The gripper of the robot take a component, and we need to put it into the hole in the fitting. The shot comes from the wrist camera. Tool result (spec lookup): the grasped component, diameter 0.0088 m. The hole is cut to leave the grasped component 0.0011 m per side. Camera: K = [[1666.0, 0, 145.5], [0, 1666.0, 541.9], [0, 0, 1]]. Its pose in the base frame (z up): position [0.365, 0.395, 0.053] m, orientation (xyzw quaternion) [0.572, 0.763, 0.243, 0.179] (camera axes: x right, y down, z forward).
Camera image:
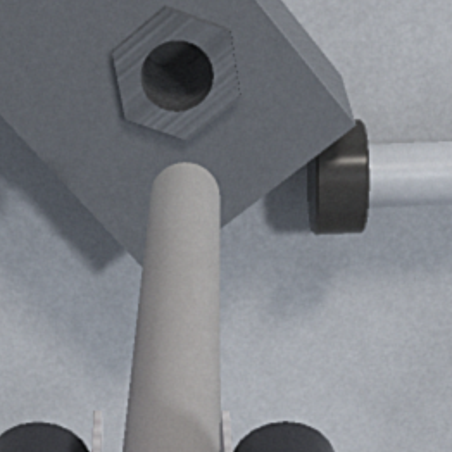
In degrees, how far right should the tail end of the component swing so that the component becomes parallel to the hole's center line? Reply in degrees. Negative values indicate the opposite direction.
2.0
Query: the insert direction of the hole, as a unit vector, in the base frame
[0.00, 0.00, -1.00]
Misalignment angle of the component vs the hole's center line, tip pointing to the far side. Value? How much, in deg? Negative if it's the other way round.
5.4
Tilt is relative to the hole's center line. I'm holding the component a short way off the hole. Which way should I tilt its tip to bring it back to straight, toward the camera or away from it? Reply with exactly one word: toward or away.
toward
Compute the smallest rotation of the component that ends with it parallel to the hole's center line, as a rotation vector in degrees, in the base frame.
[-4, 4, 0]
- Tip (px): (184, 196)
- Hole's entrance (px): (177, 76)
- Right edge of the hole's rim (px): (213, 73)
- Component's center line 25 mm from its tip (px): (181, 266)
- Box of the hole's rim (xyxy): [140, 40, 213, 111]
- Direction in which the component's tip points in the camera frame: [0.04, -0.50, 0.87]
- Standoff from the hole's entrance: 44.8 mm
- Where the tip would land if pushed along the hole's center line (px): (177, 74)
